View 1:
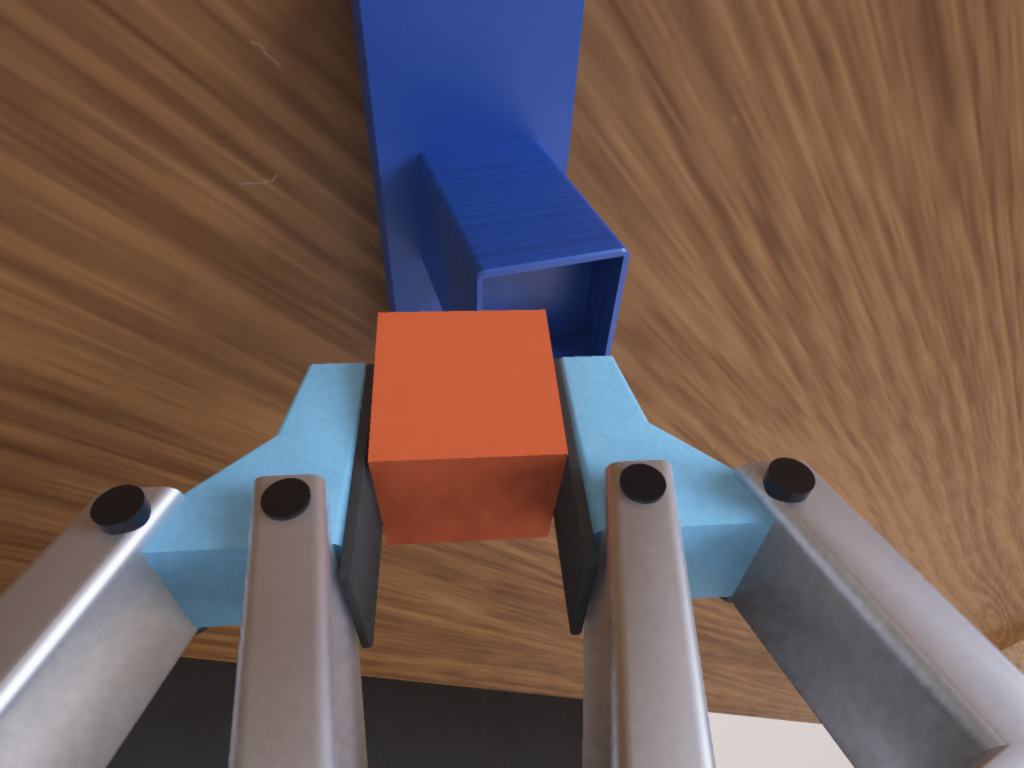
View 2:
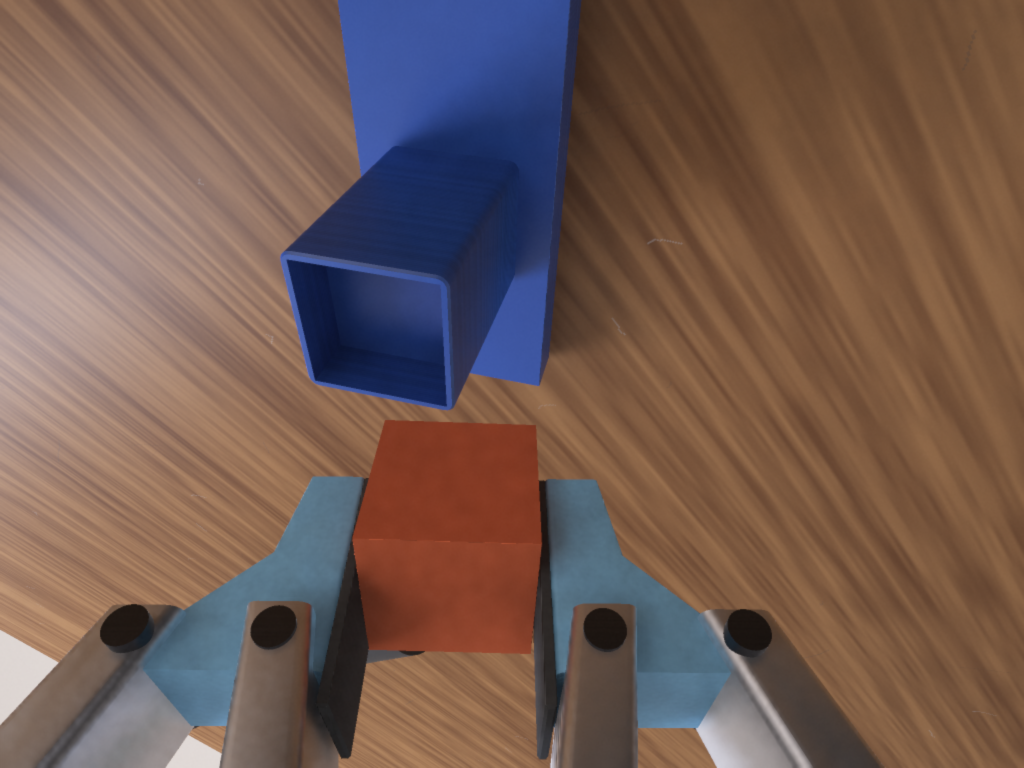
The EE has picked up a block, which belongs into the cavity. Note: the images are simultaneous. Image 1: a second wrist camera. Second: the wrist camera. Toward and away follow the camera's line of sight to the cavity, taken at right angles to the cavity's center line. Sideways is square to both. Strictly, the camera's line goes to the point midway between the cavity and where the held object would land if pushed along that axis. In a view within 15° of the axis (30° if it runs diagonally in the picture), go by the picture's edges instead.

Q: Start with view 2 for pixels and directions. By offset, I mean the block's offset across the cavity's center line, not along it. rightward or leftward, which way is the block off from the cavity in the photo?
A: rightward

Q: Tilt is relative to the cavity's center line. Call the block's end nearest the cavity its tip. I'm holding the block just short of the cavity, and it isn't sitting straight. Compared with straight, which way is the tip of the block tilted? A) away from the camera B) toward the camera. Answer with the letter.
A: A

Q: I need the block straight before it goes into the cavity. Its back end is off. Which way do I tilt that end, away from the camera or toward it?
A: Away from the camera.

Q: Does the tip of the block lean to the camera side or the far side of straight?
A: It leans to the far side, by 12°.

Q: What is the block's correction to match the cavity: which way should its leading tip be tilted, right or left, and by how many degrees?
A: Right, 9 degrees

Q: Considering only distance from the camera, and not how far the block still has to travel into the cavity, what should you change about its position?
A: Move it closer to the camera
